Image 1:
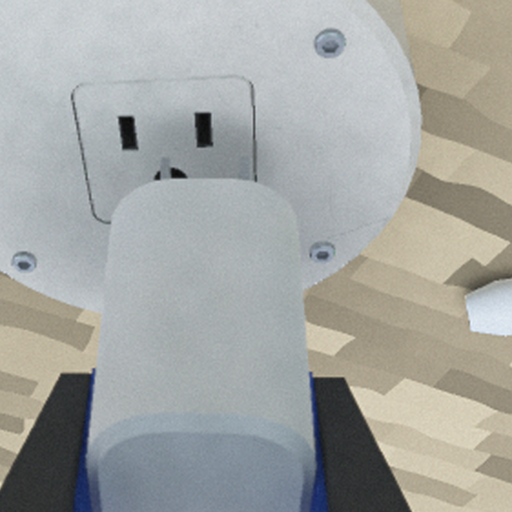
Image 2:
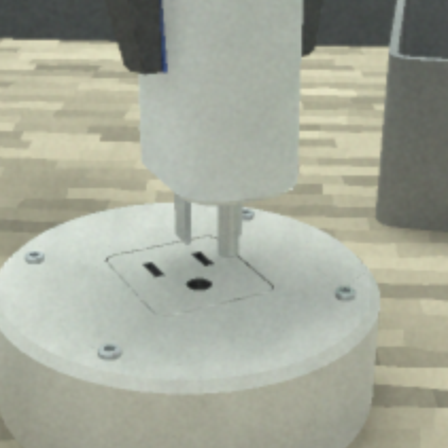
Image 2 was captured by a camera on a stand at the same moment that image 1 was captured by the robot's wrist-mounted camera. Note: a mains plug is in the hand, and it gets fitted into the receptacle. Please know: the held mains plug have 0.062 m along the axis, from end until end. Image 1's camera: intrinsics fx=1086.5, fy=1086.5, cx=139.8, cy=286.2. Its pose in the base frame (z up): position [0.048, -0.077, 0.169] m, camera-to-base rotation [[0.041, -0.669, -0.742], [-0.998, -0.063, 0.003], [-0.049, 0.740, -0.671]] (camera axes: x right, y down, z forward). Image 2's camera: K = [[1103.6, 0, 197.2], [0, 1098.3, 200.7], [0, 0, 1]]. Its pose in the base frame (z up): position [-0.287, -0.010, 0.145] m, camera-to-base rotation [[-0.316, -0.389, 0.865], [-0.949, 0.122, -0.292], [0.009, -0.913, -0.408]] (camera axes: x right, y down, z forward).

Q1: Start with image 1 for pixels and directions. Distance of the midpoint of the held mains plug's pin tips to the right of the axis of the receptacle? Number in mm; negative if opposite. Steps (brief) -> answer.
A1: Tip at (204,195), receptacle at (168,154)
Gap along the axis ≈ 7.4 mm
Pushed straight in, it lands at (205,165)
Its miss has a component of 37.1 px to the right
Scale that way ≈ 5.83 px/mm
Offset = 37.1 / 5.83 = 6.4 mm
Final answer: 6.4
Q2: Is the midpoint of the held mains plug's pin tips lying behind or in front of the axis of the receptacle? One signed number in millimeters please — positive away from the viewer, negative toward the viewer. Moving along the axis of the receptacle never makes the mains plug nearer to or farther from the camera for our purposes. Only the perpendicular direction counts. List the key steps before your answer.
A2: Image 1: tip at (204,195), receptacle at (168,154)
Image 2: tip at (217,244), receptacle at (187,273)
Let g be the gap along the axis, d the offset away from image 1's camera, and s the offset to the right in image 1
s ≈ 6.4 mm
In image 1 it looks 6.4 mm out along the axis: 0.65 g + 0.76 d - 0.02 s = 6.4
In image 2 it looks 6.7 mm out along the axis: 0.88 g - 0.44 d + 0.17 s = 6.7
Solving: g = 7.5 mm, d = 2.2 mm
Final answer: 2.2
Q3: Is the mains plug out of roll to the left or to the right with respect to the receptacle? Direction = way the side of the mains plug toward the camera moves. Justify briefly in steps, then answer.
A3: Across its tip, its midline runs from (162,194) to (247,195)
Matched to the receptacle, that would run from (162,196) to (247,193)
So it's rolled about 4° to the right
Final answer: Right
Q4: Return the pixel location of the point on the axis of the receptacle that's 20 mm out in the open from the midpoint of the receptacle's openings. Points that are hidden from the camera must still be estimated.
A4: (164,238)
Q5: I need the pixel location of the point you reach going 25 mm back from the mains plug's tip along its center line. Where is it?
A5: (203,302)
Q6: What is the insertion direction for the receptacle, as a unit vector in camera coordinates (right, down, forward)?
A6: [0.05, -0.74, 0.67]
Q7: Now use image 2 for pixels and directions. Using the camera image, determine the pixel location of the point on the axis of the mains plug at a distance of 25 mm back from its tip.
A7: (217,140)
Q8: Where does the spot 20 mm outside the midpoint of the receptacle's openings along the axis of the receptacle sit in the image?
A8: (188,193)
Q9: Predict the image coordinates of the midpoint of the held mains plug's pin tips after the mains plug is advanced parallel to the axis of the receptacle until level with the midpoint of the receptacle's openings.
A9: (217,273)
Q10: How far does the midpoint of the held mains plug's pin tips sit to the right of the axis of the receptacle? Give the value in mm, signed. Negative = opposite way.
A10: 6.7
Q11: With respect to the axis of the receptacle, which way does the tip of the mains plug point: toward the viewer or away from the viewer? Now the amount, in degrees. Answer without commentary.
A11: 2 degrees toward
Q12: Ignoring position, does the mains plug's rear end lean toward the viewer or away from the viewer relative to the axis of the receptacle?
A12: Away
